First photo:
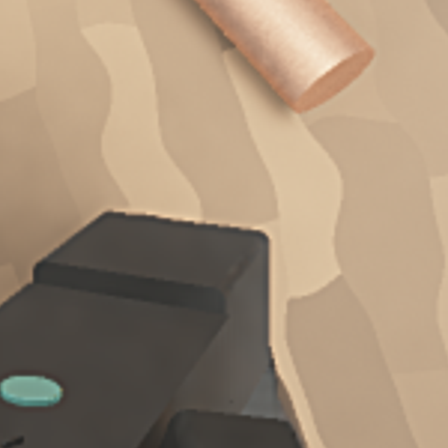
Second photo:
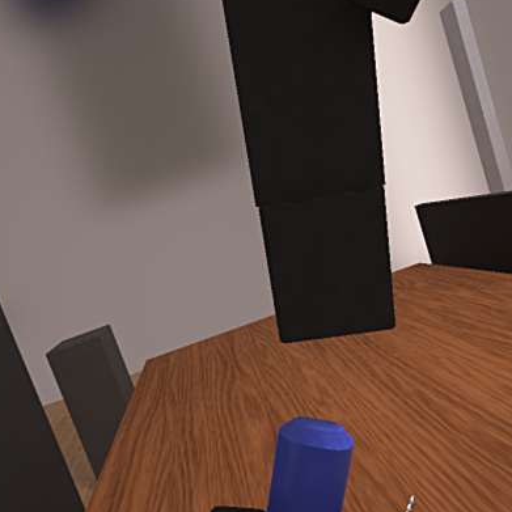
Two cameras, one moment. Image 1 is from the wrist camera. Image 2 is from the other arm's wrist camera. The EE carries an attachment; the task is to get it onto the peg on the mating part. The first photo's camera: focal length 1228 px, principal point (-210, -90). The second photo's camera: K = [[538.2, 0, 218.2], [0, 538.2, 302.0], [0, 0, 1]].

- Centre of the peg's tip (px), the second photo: (317, 424)
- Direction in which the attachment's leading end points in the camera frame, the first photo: [0.52, -0.02, 0.85]
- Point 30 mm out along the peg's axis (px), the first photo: (173, 433)
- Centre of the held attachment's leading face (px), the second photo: (332, 319)
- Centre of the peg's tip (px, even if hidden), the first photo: (163, 368)
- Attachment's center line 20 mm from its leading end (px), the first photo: (133, 342)
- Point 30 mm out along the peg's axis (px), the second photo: (348, 235)
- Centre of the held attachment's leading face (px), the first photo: (182, 286)

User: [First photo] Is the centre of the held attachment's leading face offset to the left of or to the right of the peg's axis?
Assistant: Right
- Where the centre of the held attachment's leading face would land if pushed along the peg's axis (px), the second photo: (320, 397)

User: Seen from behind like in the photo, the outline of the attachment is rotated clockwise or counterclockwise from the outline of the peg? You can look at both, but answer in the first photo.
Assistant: counterclockwise

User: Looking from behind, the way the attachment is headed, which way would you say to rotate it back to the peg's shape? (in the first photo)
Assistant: Clockwise.

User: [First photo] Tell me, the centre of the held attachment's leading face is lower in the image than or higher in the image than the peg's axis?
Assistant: Higher

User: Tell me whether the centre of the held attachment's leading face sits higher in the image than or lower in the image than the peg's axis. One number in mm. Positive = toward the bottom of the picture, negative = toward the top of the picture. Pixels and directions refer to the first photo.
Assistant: -12.0
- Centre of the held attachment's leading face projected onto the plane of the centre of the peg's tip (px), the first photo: (176, 268)
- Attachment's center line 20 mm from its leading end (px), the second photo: (318, 207)

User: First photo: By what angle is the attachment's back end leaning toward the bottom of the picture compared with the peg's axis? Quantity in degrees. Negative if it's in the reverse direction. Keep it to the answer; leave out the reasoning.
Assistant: 8

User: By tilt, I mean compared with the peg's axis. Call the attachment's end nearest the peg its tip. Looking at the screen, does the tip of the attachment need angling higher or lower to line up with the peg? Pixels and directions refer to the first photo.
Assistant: Lower
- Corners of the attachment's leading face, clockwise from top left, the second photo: (278, 311), (379, 297), (397, 329), (280, 345)
